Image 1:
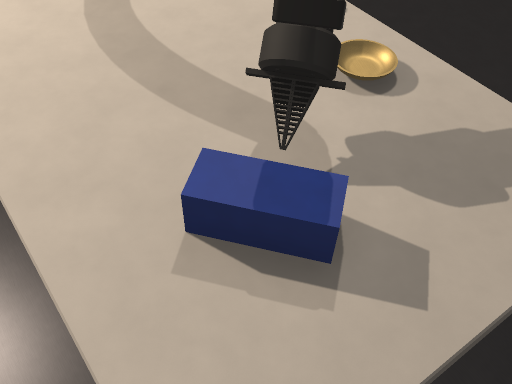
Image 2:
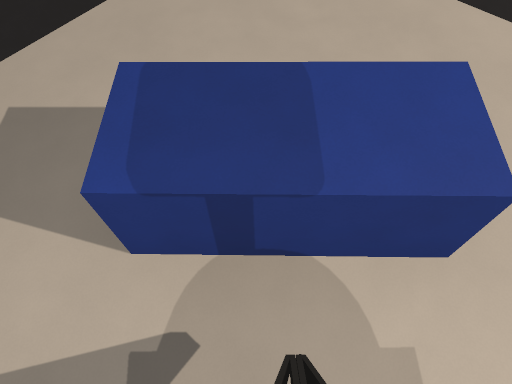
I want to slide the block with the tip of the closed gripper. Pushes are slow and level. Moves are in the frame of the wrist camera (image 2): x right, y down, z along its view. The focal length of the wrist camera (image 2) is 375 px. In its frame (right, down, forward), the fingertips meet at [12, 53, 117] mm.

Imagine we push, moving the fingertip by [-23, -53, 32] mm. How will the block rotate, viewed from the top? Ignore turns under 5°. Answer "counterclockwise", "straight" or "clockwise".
clockwise

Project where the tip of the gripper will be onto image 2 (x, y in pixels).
[230, 191]

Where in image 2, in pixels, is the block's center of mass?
[289, 163]

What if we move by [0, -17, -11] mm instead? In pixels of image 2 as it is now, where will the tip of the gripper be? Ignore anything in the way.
[299, 318]

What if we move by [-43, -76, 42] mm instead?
[184, 137]
